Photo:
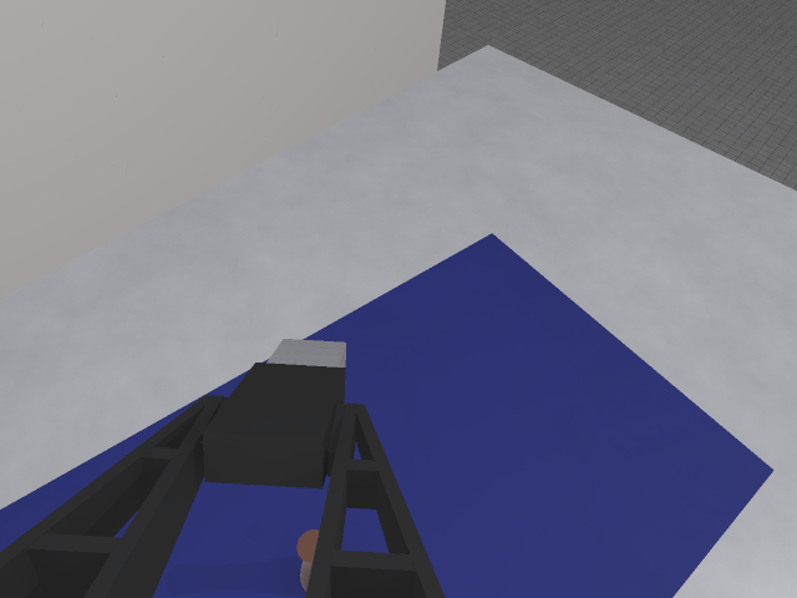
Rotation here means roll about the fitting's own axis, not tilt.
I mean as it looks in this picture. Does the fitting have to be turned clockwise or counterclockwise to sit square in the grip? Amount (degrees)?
0°
